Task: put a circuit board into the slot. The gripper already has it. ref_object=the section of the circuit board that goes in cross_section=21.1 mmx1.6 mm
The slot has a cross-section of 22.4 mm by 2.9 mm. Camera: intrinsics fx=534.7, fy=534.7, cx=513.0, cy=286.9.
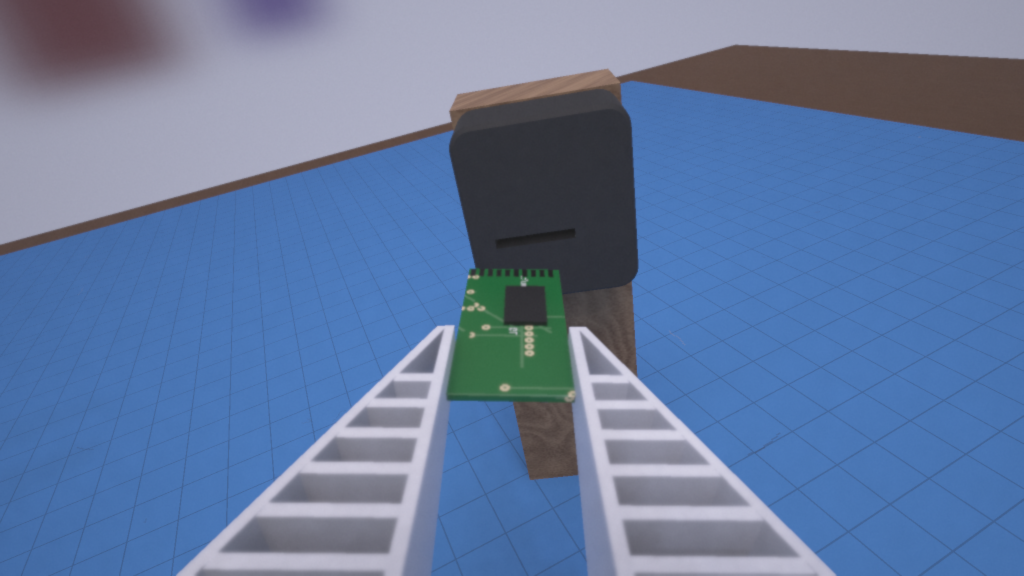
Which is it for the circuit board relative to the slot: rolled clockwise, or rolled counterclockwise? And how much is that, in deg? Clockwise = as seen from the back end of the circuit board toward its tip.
clockwise, 10°
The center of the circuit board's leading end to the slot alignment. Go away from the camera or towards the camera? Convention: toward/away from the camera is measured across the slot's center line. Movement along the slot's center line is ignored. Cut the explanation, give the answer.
away
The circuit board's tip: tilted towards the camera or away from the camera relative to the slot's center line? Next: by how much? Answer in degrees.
away, 2°
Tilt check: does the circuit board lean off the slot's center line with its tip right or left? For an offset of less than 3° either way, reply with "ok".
ok
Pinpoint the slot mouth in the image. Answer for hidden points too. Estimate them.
(535, 238)
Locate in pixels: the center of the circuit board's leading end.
(514, 271)
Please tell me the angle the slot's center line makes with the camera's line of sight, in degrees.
26°
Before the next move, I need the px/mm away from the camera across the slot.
3.3
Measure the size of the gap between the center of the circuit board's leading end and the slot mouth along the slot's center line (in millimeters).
23.8 mm
